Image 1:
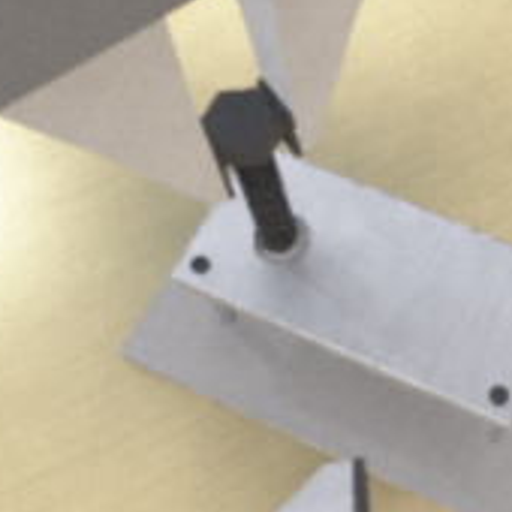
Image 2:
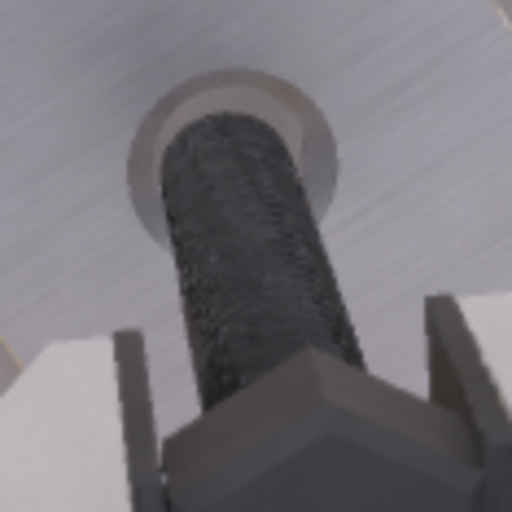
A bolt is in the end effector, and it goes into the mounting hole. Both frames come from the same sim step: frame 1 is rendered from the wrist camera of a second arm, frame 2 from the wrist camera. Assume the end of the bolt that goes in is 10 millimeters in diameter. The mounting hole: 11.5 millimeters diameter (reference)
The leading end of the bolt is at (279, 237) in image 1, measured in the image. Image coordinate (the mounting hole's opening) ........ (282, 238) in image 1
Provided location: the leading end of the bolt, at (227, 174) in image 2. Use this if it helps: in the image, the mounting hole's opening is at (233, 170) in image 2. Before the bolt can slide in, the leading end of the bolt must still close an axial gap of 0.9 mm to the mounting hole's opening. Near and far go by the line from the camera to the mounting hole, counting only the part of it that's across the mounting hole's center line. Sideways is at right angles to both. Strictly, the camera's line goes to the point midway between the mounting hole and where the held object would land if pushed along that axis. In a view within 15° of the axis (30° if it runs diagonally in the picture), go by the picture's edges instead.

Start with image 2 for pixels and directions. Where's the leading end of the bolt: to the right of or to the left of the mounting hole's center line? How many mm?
0.5 mm left
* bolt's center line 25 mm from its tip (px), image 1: (263, 190)
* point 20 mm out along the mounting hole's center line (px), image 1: (269, 201)
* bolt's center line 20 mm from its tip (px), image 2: (256, 284)
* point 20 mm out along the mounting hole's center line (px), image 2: (262, 280)
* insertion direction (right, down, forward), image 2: [-0.09, -0.21, 0.97]
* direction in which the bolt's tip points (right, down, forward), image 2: [-0.09, -0.21, 0.97]
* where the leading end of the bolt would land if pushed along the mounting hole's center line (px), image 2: (225, 169)
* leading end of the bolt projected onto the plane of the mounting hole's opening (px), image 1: (280, 238)
